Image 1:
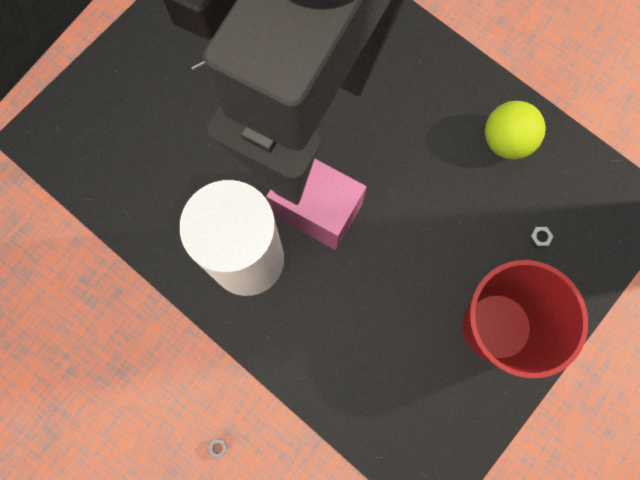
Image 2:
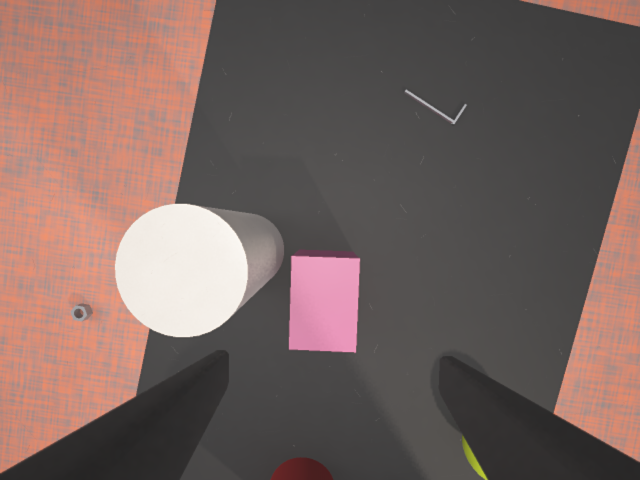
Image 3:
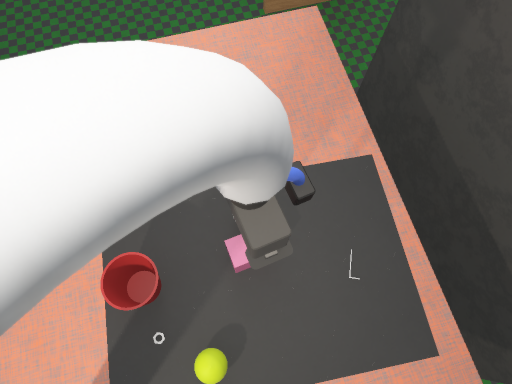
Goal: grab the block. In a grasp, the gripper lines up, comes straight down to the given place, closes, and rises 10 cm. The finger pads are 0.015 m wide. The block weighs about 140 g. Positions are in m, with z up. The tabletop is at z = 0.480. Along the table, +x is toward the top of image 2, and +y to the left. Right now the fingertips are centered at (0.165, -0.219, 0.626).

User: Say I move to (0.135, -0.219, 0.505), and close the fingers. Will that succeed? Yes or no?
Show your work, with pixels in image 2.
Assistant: Open fingertips: (279, 332) and (380, 335)
Their height above the table: 0.025 m
Way in: clear.
The fingers overlap it by 0.029 m from their tips.
Width at the pads: 0.045 m
Once gripped, the pads press on it head-on.
Weight: about 140 g
Center of mass: (324, 295), 0.030 m horizontally from the middle of where it's gripped
The pads can hold that.
Answer: Yes
